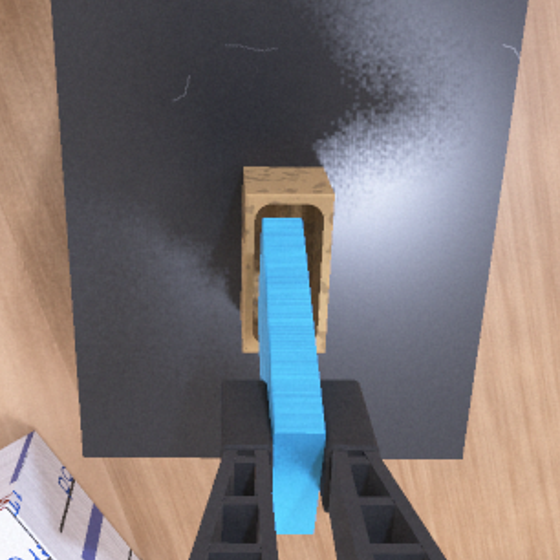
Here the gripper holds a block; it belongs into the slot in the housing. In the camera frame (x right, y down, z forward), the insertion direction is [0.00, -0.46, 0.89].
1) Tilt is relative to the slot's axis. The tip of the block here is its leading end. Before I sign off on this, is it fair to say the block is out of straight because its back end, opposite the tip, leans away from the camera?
Yes
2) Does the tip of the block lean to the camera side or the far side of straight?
It leans to the camera side, by 17°.
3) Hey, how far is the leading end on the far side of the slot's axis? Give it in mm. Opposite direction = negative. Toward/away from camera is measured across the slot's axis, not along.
-4
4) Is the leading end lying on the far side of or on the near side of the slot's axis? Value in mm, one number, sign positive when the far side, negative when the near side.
-4
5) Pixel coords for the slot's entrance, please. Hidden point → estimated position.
(287, 277)
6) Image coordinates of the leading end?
(279, 270)
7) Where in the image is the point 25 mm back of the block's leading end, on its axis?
(285, 352)
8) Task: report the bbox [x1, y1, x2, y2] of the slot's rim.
[251, 203, 324, 345]
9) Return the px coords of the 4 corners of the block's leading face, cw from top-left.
(261, 217), (302, 218), (294, 317), (257, 317)
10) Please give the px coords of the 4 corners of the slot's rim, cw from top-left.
(255, 203), (324, 204), (316, 345), (251, 345)
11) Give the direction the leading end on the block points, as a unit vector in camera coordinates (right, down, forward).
[0.00, -0.71, 0.71]
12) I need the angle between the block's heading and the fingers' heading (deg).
17
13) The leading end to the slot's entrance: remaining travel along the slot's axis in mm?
5 mm
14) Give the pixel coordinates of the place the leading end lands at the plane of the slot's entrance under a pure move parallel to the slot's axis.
(277, 261)
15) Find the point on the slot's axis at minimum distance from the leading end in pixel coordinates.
(288, 286)
